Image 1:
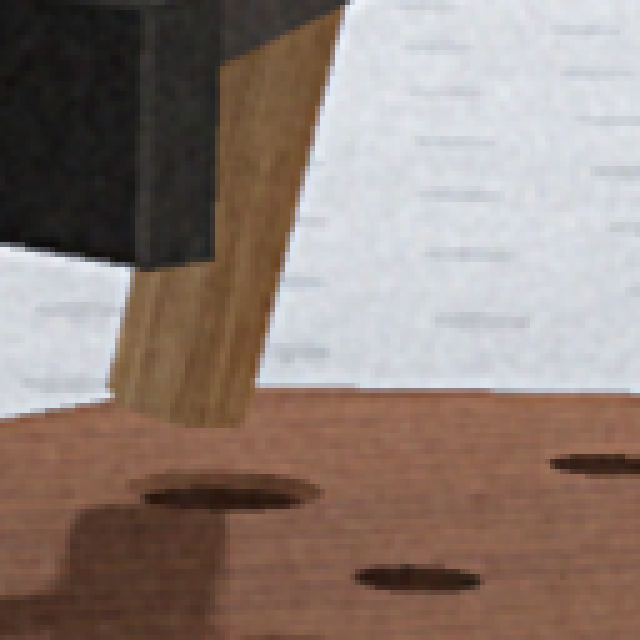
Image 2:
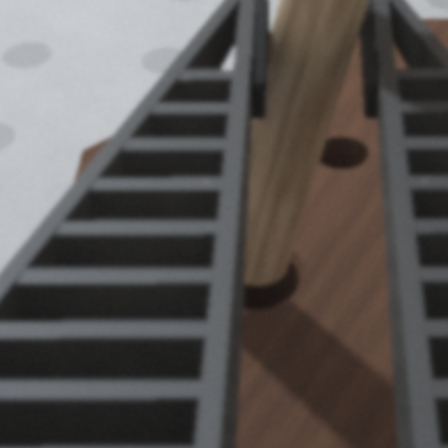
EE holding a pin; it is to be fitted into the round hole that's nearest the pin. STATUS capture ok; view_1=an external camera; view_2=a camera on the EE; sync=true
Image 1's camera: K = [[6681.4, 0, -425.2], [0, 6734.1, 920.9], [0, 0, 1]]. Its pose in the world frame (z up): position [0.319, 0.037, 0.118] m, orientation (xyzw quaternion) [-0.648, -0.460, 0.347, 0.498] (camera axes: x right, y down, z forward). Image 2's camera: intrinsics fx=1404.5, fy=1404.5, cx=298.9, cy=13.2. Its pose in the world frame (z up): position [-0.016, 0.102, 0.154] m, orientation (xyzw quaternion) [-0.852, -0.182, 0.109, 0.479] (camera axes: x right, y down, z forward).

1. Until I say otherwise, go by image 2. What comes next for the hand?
Tilt the pin's back end 14° left, pivoting on its leading end. Shift the pin 0.7 mm right and 4.5 mm to the far side. Then push it straight in.
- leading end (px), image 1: (177, 399)
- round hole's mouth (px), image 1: (223, 490)
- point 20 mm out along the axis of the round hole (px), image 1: (233, 192)
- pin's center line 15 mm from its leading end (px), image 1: (227, 187)
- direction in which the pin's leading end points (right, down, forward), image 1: [-0.18, 0.89, 0.42]
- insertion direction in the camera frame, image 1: [-0.01, 0.96, 0.26]
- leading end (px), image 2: (249, 258)
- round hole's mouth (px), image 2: (255, 274)
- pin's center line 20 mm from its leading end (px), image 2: (285, 133)
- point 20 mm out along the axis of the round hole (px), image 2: (251, 152)
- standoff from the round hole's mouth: 6.6 mm
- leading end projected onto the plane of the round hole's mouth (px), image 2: (251, 297)
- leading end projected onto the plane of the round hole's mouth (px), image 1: (174, 498)
